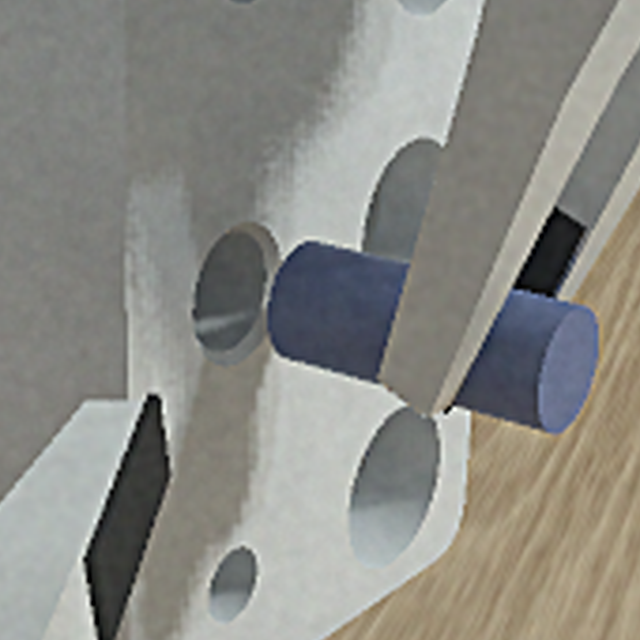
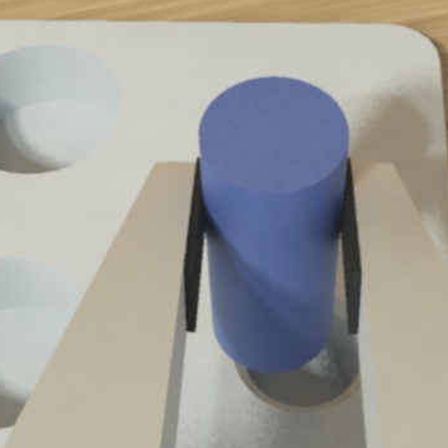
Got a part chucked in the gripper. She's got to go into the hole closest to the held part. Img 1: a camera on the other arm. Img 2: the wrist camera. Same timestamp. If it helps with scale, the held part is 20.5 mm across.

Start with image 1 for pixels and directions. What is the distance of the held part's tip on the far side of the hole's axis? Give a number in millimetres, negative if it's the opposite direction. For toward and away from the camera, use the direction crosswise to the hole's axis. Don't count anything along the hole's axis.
5
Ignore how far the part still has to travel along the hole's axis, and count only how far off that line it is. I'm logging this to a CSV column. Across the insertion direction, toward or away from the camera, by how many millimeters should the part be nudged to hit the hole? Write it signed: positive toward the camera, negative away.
5
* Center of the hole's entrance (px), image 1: (239, 294)
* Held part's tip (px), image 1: (303, 300)
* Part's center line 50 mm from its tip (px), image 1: (567, 370)
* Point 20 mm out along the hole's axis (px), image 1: (337, 320)
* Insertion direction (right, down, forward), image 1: [-0.86, -0.25, 0.44]
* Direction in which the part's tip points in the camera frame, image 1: [-0.86, -0.25, 0.44]
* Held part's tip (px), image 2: (272, 319)
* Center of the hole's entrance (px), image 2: (302, 348)
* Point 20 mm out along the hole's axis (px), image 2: (305, 288)
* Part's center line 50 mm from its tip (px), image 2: (273, 134)
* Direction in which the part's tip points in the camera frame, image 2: [0.04, 0.59, 0.81]
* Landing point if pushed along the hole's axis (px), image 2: (271, 345)
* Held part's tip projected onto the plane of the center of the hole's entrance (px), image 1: (258, 289)
